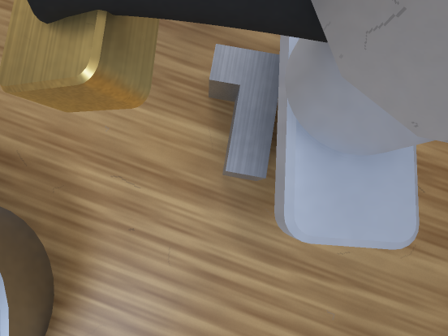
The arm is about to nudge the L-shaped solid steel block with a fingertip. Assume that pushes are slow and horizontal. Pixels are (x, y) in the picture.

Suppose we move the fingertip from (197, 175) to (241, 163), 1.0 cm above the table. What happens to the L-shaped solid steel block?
It slides, and turns counterclockwise by about 25° (seen from above).
